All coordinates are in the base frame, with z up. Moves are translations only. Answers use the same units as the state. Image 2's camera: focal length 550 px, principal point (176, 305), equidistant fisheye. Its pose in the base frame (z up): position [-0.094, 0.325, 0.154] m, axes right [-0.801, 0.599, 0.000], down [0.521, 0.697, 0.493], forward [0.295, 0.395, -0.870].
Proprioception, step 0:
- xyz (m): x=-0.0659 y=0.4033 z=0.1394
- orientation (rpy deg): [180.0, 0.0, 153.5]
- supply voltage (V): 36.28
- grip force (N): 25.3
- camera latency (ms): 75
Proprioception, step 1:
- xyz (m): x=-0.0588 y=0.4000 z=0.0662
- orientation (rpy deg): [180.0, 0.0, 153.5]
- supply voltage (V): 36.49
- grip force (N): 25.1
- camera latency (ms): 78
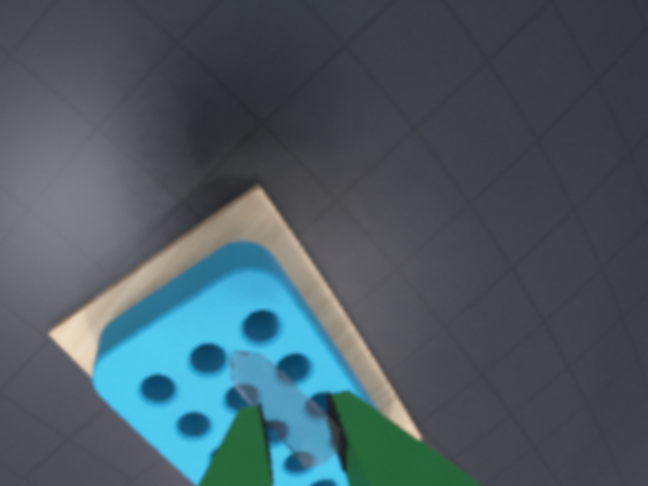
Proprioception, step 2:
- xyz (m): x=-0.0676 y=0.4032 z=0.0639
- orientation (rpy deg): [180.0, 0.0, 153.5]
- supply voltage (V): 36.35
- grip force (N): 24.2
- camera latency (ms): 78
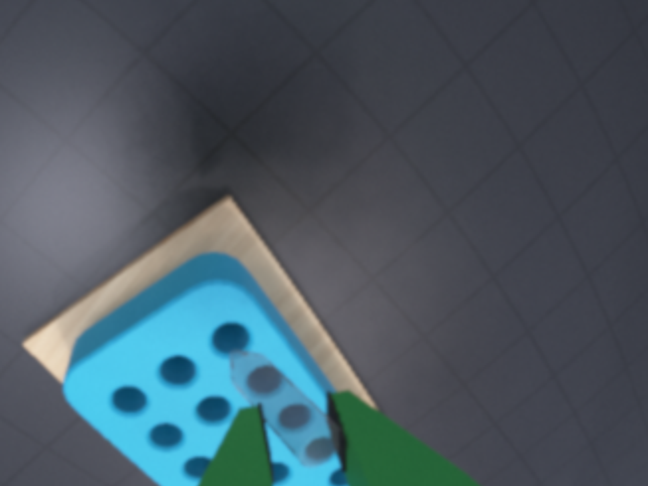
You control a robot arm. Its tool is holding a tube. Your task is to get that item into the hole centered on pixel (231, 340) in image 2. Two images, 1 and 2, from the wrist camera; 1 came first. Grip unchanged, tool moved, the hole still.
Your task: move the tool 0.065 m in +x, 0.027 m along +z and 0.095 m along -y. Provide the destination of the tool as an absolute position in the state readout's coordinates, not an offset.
x=-0.0026 y=0.3082 z=0.0909
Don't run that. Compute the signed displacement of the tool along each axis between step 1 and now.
x=-0.0088 y=0.0032 z=-0.0023
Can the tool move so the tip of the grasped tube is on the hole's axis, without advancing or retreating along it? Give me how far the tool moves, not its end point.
x=0.0033 y=0.0062 z=0.0000
